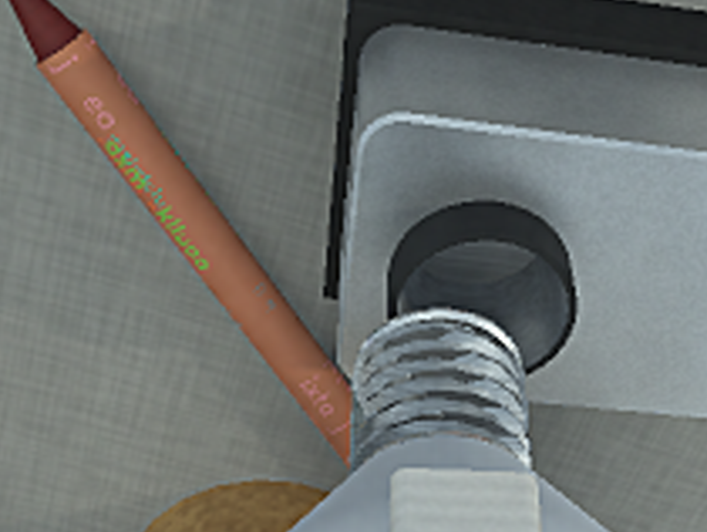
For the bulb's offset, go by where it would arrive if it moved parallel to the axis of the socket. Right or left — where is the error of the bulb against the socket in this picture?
Left

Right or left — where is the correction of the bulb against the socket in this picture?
Right
